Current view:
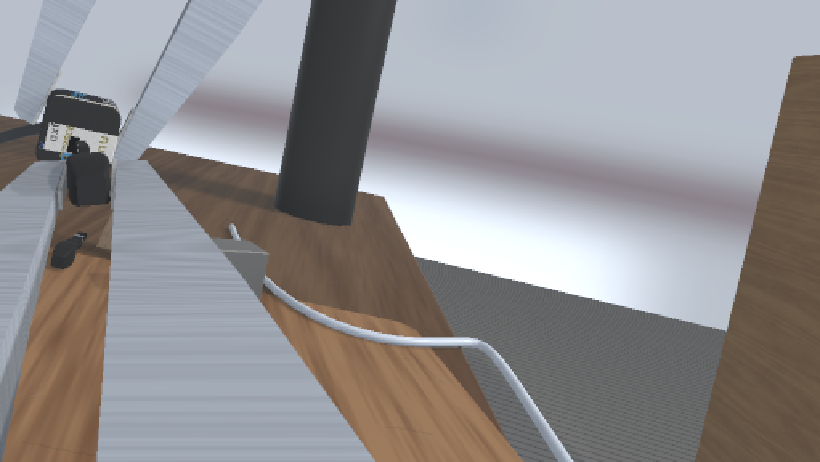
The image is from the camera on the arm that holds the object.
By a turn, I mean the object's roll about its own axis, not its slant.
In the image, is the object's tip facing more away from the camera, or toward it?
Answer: Away
